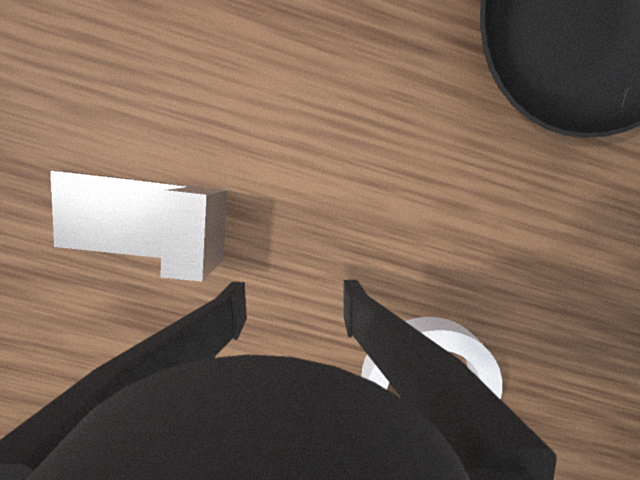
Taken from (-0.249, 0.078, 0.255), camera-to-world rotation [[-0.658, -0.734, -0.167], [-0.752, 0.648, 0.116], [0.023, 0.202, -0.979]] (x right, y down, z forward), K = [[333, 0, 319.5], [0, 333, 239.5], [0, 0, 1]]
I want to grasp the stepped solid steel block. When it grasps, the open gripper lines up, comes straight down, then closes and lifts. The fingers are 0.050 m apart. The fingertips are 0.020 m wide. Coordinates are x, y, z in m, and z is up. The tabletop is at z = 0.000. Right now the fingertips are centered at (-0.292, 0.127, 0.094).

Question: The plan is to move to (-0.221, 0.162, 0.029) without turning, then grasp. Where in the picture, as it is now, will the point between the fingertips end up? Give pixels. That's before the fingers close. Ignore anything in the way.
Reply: (192, 222)

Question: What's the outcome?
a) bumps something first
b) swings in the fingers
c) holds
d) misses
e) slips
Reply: c

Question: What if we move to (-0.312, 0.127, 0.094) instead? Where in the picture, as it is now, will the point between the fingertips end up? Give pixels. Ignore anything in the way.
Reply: (320, 326)

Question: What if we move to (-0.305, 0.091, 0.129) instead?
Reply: (380, 298)
